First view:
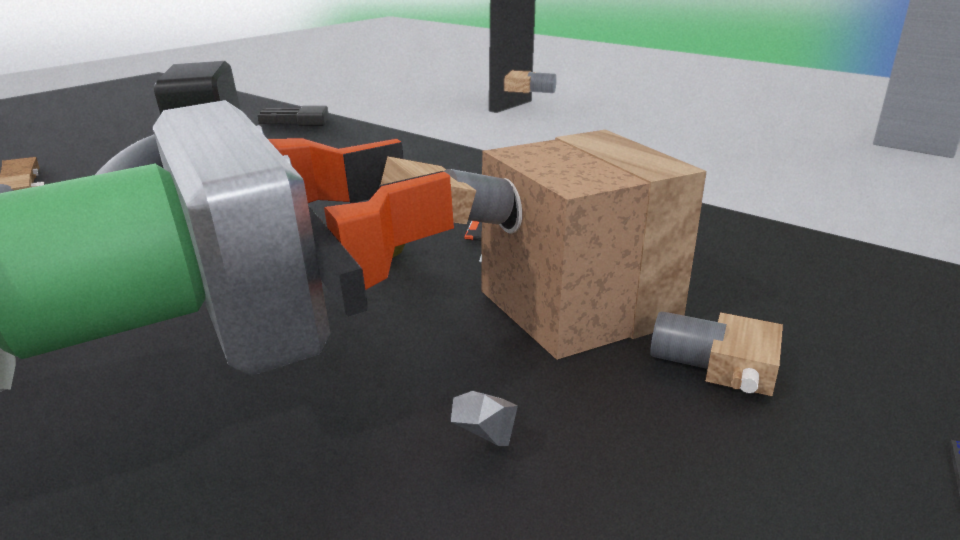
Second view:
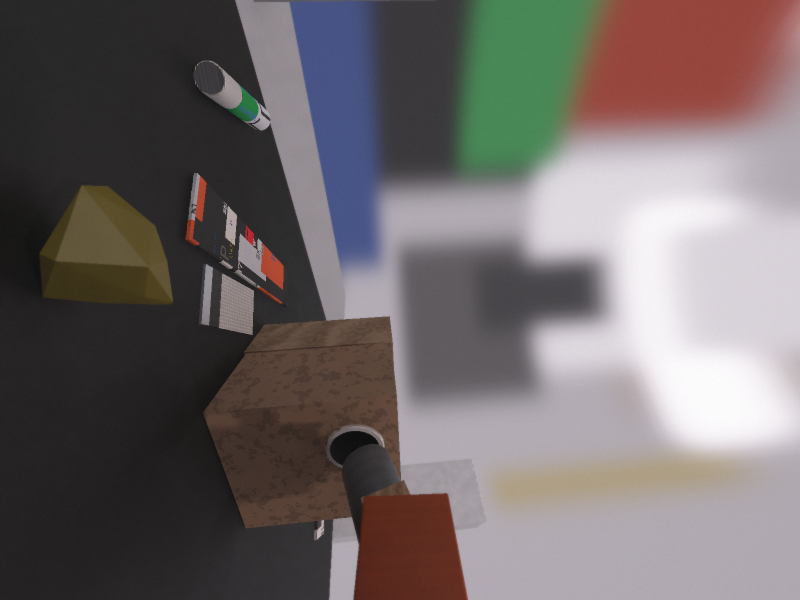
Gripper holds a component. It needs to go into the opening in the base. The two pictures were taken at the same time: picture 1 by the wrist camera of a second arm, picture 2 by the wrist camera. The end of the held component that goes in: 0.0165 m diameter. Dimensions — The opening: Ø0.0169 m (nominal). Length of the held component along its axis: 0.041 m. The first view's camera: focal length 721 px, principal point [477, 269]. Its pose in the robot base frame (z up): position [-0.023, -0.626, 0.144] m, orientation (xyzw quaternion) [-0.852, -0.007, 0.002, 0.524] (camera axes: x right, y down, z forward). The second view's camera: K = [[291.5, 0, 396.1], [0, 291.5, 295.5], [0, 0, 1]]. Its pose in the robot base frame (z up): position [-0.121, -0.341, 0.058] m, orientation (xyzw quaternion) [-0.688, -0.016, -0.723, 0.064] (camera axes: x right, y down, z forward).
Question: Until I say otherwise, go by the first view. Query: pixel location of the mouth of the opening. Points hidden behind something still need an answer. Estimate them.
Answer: [505, 206]

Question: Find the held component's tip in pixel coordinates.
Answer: [501, 201]

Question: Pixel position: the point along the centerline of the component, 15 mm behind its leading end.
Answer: [465, 196]

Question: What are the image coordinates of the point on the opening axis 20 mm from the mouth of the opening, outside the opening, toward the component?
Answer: [455, 216]

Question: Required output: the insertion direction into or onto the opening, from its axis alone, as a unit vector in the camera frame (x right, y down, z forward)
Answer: [0.89, -0.21, 0.42]

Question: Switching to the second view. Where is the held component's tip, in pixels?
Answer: [365, 463]

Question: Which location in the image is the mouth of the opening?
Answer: [354, 449]

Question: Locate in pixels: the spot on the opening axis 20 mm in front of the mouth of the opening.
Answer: [350, 511]

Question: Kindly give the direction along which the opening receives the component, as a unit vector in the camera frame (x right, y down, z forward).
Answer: [-0.07, -0.37, 0.93]

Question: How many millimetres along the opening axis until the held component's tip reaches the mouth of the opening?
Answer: 3.2 mm

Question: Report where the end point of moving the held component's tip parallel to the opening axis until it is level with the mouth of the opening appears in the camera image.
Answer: [365, 454]

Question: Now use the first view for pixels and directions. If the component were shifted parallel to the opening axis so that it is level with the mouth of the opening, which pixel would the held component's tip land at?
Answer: [509, 200]

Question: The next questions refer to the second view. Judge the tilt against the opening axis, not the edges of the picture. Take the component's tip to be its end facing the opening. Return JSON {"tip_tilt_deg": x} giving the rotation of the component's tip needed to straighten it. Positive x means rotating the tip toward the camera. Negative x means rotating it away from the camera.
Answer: {"tip_tilt_deg": 2.7}

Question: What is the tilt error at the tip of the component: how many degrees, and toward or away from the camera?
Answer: 2.7° away from the camera

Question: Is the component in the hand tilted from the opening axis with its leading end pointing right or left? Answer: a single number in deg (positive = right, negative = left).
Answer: -17.7

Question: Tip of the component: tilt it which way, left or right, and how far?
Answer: 17.7° to the right

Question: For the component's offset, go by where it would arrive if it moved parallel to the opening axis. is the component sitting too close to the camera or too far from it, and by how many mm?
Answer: too far from the camera, 2.4 mm
